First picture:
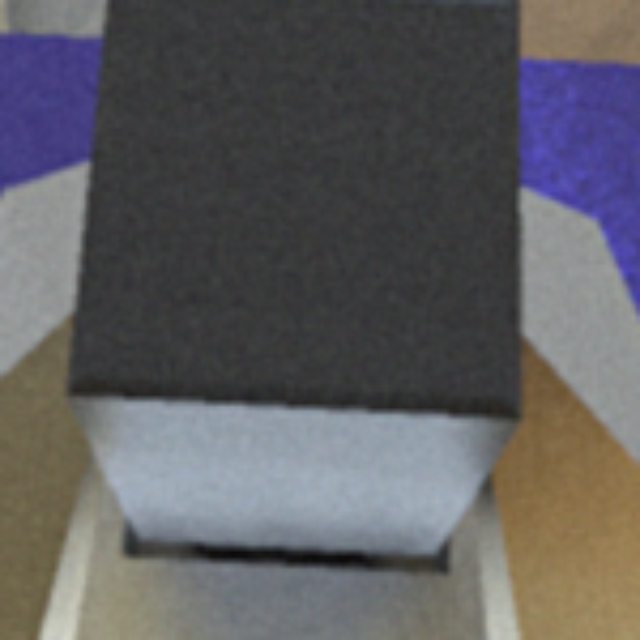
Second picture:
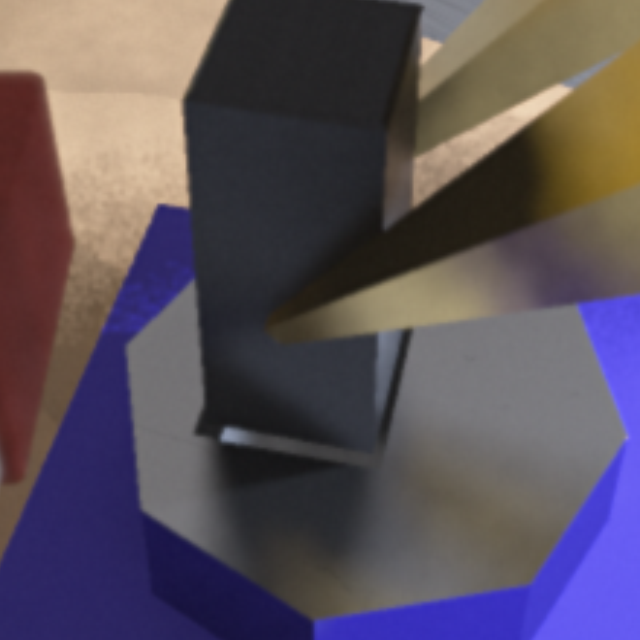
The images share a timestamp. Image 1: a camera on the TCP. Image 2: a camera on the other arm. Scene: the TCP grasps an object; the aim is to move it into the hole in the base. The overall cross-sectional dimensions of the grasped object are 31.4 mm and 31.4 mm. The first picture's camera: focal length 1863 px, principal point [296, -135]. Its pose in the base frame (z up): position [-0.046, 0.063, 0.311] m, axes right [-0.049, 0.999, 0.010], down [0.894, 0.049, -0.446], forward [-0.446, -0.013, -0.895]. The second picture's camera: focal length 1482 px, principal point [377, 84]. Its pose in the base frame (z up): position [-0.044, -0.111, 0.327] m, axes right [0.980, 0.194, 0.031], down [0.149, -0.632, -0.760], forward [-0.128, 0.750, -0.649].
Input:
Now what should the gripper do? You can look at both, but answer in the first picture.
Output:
It's lined up and straight, so slide it straight in.

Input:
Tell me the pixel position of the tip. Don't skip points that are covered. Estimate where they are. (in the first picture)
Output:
[294, 398]

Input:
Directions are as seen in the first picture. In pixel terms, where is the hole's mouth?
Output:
[293, 397]

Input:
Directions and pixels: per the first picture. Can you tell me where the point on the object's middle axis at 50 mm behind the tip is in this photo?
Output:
[299, 288]

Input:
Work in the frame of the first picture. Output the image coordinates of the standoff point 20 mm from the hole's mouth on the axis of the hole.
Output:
[294, 360]

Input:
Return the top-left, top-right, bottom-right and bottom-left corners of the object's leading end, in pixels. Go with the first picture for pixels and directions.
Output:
[173, 262], [427, 275], [422, 544], [152, 529]

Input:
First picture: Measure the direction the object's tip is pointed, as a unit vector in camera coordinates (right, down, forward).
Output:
[-0.01, 0.45, 0.89]

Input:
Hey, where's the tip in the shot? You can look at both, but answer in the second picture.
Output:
[308, 375]

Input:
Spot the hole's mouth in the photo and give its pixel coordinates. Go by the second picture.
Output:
[307, 376]

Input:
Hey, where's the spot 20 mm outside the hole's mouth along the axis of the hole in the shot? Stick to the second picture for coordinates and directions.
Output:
[307, 307]

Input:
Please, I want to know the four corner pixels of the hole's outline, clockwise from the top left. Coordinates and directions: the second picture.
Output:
[242, 293], [414, 323], [380, 469], [192, 434]

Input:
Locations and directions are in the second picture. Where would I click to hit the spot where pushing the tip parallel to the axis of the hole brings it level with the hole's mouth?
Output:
[308, 376]

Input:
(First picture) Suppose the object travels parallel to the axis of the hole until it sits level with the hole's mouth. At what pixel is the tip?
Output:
[294, 399]
